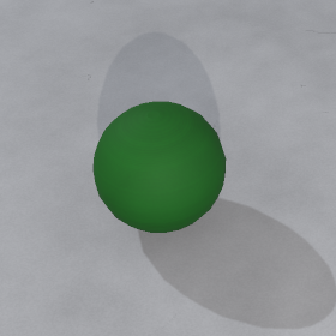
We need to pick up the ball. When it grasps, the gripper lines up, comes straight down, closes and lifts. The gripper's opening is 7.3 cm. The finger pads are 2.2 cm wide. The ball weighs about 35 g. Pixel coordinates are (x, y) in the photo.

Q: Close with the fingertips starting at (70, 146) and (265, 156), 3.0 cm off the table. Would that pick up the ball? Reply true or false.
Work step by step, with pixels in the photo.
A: Way in: clear.
The fingers overlap it by 1.9 cm from their tips.
Width at the pads: 4.5 cm
Once gripped, the pads press on it about 10° from head-on.
Weight: about 35 g
Center of mass: (160, 166), 0.2 cm horizontally from the middle of where it's gripped
The pads can hold that.
Answer: true
